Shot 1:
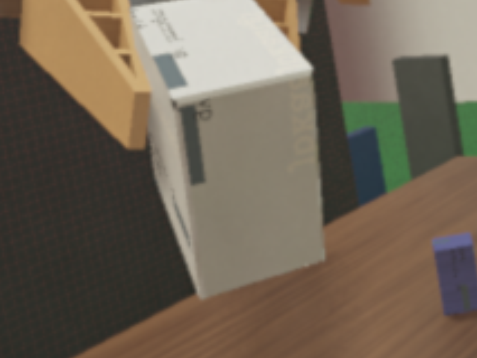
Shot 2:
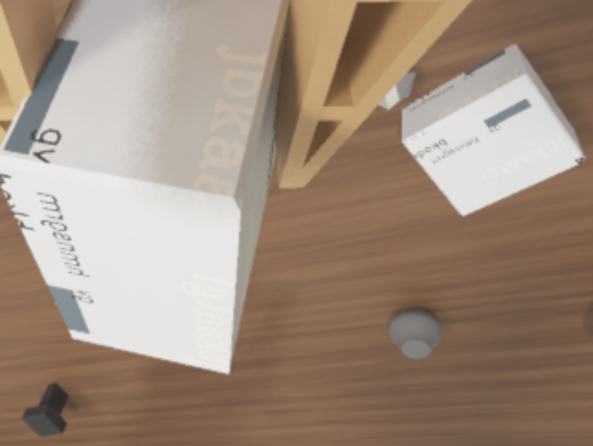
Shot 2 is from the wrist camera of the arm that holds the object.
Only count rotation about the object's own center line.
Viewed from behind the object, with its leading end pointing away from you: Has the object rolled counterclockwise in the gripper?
No

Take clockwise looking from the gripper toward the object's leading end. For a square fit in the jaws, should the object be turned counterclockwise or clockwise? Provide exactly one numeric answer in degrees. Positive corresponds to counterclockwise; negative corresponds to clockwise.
14

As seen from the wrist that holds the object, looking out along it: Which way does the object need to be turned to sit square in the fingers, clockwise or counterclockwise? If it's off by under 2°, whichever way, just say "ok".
Counterclockwise

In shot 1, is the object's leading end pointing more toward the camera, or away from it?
Toward

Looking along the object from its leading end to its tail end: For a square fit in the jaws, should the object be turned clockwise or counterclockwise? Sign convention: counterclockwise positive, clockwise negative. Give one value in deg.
-14
